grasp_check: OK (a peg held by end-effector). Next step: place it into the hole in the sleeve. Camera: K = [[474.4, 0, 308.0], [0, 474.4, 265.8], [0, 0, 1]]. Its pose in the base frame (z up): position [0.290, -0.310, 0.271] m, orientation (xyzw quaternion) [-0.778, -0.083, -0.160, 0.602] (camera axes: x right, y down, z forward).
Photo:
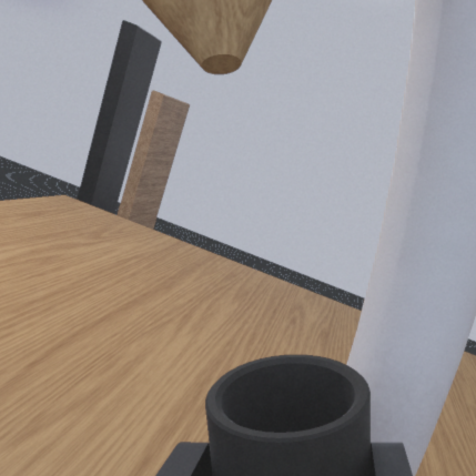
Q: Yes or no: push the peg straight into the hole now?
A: No. Tilt the peg's back end 5° right and 20° towards the camera, pivoting on its tip. Move the peg 0.6 cm right and 0.1 cm away from the camera. Then push it straight in.
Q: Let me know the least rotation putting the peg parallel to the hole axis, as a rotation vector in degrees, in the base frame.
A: [18, 6, 8]
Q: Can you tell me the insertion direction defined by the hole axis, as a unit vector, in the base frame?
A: [0.38, 0.00, -0.92]
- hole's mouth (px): (288, 389)
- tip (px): (221, 64)
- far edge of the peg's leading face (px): (223, 74)
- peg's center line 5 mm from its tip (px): (215, 27)
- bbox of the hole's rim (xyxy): [221, 359, 354, 428]
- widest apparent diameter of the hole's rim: 134 px
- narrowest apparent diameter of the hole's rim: 69 px
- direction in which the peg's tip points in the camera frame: [0.16, 0.98, -0.07]
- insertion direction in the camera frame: [0.04, 0.96, 0.26]
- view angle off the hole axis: 60°
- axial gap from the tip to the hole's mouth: 4.8 cm
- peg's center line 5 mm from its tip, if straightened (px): (218, 22)
